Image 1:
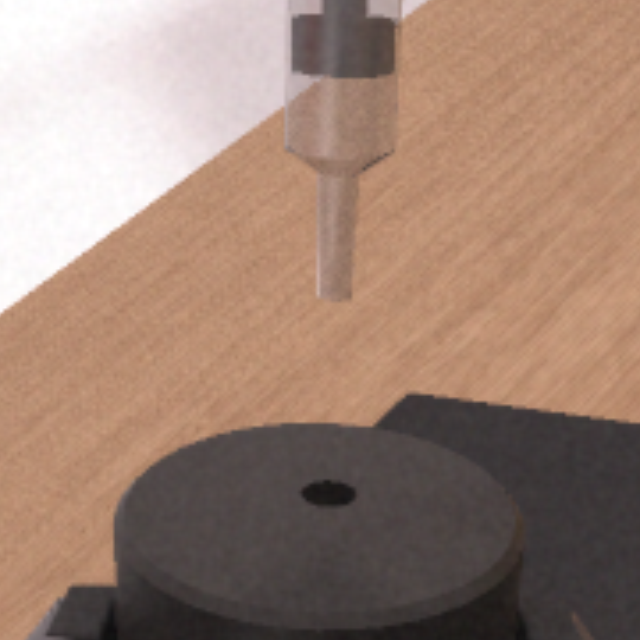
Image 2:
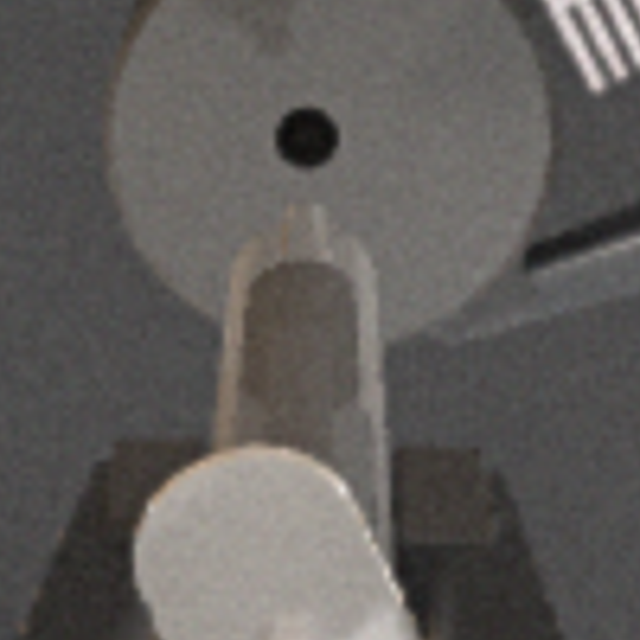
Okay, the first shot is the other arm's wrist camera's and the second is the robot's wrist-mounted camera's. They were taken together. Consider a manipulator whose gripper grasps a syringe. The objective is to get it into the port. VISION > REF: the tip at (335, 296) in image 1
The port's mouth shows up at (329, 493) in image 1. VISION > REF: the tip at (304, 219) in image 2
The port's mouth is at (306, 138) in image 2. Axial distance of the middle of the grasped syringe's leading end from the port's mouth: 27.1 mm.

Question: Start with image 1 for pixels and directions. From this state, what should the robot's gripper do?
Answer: It's lined up and straight, so slide it straight in.
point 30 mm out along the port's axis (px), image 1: (336, 274)
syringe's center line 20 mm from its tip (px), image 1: (340, 136)
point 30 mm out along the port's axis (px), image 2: (304, 228)
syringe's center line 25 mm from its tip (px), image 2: (302, 313)
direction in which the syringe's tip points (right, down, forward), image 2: [-0.01, -0.17, 0.99]
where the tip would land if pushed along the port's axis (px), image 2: (306, 138)
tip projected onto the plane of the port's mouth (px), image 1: (328, 493)

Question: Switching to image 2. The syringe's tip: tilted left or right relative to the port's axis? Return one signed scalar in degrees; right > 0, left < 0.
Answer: 0

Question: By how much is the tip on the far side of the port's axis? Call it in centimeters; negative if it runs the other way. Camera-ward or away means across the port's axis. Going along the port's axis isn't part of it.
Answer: 0.01
